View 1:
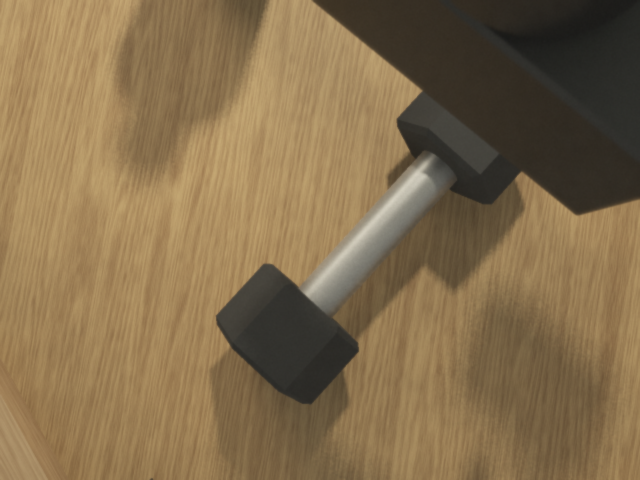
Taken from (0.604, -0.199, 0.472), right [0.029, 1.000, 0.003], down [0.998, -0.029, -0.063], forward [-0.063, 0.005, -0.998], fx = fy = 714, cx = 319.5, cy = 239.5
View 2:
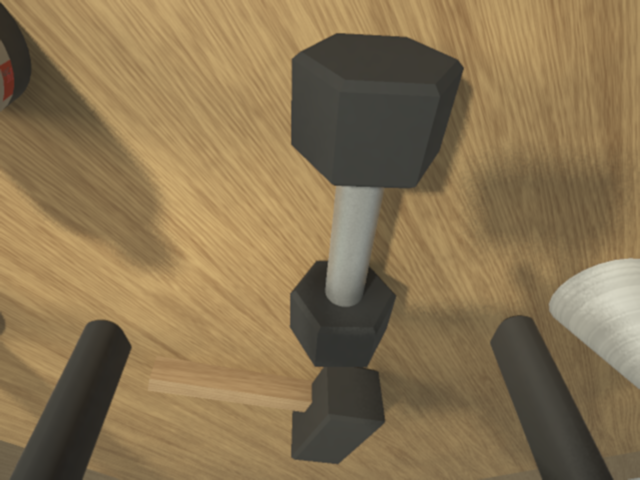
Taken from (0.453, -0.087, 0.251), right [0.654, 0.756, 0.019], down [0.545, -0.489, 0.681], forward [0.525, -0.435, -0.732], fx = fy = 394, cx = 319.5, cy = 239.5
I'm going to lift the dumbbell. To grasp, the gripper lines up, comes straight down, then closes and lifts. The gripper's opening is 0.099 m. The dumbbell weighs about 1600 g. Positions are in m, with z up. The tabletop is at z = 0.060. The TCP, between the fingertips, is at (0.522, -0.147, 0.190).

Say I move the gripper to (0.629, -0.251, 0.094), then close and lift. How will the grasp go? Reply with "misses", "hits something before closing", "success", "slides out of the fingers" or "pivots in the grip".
hits something before closing

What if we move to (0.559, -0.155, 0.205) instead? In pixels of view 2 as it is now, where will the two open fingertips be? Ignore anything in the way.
(210, 438) and (536, 433)

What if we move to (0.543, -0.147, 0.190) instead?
(193, 365) and (523, 360)
